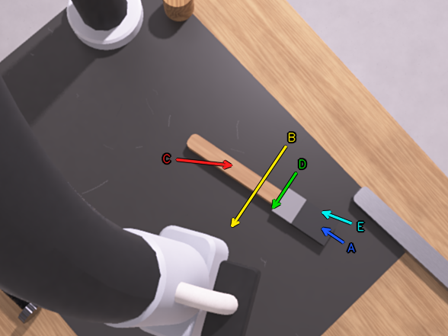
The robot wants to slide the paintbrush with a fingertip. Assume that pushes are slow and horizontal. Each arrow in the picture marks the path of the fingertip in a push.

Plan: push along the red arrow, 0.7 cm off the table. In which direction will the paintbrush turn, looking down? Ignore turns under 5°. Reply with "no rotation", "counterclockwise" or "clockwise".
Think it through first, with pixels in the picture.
The push goes from [177, 159] to [230, 165].
In the picture, it goes mostly right.
The center of mass is at [269, 192].
The push's line passes above the center of mass.
Pushing right, above the center of mass, turns it clockwise.
Answer: clockwise
